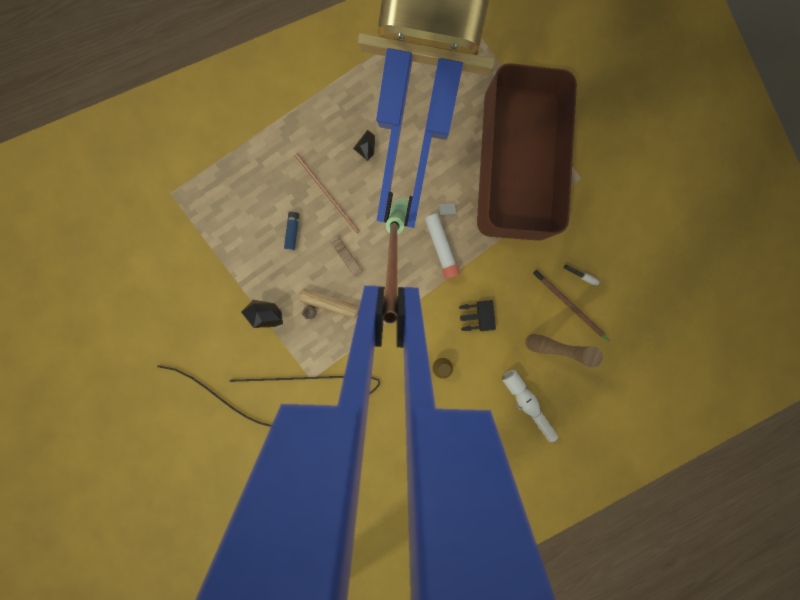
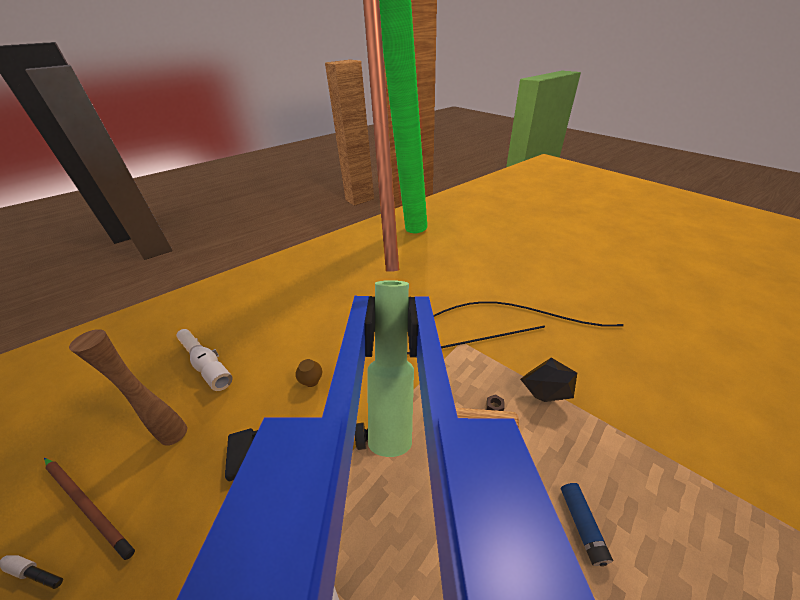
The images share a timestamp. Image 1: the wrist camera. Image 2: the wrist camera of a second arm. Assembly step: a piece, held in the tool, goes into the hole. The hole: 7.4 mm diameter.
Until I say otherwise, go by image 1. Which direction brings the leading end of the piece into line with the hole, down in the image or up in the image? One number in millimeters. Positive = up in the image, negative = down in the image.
-0.9
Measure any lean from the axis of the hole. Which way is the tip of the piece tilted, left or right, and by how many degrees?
Left, 5 degrees
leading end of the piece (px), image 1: (393, 226)
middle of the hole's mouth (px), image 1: (394, 226)
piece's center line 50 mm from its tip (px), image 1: (393, 247)
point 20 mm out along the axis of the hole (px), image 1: (391, 233)
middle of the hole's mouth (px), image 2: (391, 283)
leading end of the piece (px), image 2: (392, 270)
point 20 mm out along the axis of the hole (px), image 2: (392, 229)
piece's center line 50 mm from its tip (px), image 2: (380, 123)
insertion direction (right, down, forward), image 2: [-0.02, 0.98, 0.22]
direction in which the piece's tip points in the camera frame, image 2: [0.07, 0.97, 0.23]
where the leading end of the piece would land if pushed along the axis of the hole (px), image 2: (392, 283)
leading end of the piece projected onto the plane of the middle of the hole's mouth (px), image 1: (394, 225)
